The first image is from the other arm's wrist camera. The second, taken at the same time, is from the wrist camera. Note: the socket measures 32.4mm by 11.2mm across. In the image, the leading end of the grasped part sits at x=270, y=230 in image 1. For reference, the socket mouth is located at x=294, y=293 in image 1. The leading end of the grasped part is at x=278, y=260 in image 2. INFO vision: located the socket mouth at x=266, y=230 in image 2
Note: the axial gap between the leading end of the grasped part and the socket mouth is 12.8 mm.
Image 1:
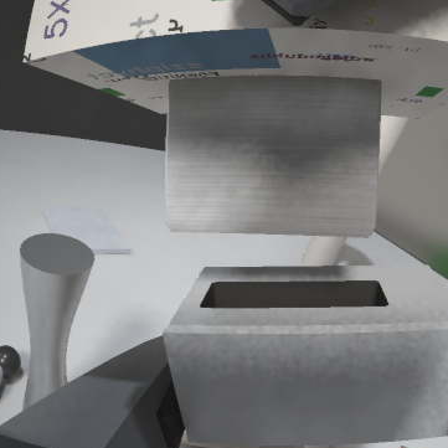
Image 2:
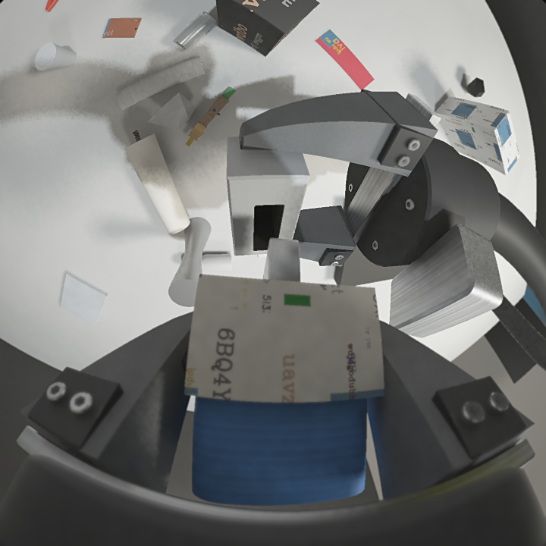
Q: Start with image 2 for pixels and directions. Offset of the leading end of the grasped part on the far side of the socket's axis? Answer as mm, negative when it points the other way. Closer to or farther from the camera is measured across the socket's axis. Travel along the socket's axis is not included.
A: 3.9

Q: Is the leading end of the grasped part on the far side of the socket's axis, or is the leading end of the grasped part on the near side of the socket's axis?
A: Far side

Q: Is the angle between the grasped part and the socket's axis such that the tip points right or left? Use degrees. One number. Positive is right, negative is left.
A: 8.0

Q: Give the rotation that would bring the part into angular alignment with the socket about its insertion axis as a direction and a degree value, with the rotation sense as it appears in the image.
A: anticlockwise 2.0 deg

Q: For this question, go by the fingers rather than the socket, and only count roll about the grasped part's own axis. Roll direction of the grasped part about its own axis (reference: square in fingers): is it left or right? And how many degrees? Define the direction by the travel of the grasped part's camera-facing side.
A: 7.8 degrees right

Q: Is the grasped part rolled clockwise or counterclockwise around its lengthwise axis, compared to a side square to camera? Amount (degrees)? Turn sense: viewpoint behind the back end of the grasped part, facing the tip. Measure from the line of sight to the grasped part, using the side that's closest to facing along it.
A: 7.2 degrees clockwise

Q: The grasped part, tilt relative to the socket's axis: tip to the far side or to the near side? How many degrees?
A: 3.7 degrees to the far side

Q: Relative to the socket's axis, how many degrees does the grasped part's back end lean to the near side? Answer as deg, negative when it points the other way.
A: 3.7
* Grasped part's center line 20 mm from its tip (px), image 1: x=274, y=104
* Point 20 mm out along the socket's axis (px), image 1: x=292, y=181
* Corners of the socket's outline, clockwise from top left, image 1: x=212, y=281, x=378, y=280, x=389, y=306, x=198, y=307
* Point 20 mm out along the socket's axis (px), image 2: x=272, y=273
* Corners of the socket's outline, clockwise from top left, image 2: x=254, y=205, x=285, y=204, x=276, y=249, x=253, y=251
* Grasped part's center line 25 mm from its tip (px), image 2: x=277, y=320
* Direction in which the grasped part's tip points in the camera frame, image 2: [0.03, -0.88, 0.47]
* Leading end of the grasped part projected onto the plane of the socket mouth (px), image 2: x=274, y=234
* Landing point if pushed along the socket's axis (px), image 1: x=273, y=302
